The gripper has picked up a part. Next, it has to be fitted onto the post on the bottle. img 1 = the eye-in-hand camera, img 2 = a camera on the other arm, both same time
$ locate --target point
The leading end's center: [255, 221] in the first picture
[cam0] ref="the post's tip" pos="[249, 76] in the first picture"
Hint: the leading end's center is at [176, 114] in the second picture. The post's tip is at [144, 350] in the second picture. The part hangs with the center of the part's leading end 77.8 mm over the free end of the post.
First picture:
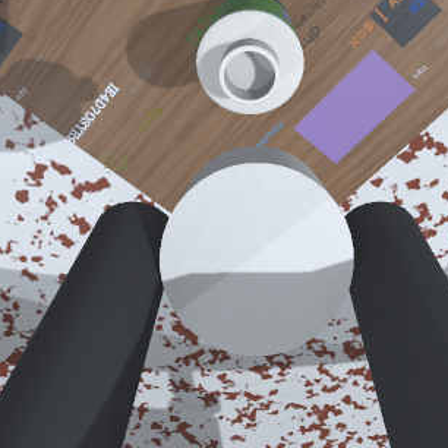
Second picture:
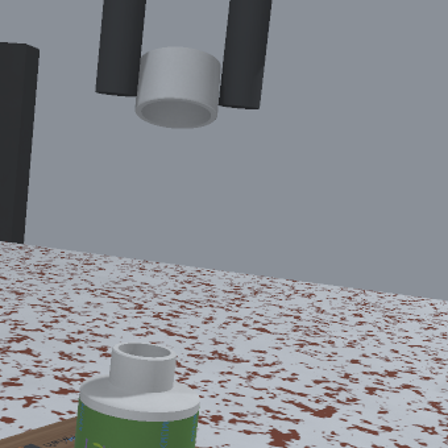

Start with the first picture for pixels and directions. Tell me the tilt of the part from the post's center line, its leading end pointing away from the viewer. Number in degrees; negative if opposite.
+18.8
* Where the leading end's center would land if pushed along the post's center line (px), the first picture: [255, 81]
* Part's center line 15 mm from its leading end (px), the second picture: [179, 70]

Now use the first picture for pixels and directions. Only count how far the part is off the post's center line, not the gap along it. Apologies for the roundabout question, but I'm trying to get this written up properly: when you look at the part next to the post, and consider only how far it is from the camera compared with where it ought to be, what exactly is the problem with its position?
It's too far from the camera

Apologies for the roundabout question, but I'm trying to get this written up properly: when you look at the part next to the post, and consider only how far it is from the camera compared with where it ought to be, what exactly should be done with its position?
Move it closer to the camera
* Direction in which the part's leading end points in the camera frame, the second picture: [-0.09, 0.98, -0.20]
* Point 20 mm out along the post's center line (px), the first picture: [248, 96]
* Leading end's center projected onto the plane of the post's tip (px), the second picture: [151, 352]
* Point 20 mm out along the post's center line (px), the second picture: [150, 291]
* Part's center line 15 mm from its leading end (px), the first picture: [256, 254]
